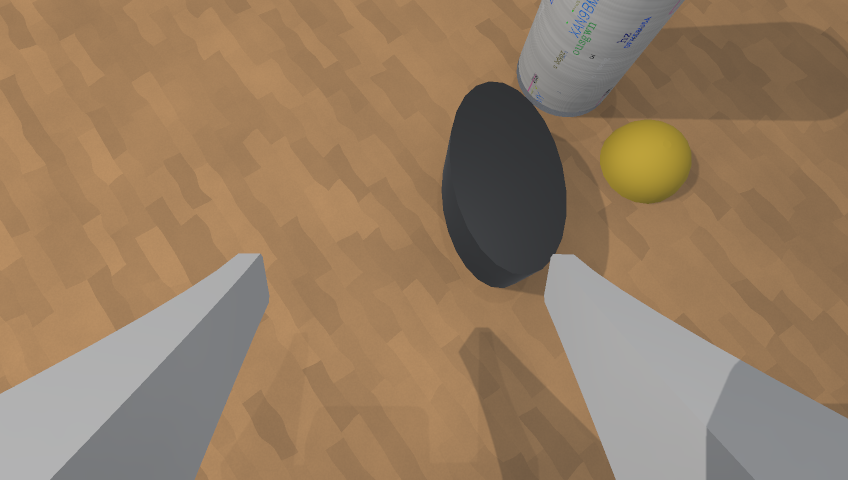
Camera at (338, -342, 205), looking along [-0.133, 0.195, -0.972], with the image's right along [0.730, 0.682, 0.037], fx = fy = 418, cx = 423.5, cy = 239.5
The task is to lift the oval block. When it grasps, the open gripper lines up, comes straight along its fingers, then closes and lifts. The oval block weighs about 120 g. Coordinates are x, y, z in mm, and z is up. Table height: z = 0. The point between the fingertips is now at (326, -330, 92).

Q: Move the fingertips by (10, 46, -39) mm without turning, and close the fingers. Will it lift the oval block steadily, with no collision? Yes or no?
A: No

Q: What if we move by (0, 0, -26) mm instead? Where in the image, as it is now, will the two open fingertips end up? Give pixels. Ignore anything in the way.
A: (292, 288) and (522, 287)

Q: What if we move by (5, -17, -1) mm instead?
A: (231, 336) and (520, 334)

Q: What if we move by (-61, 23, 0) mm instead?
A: (185, 80) and (440, 85)

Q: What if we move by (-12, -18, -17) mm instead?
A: (210, 301) and (462, 301)
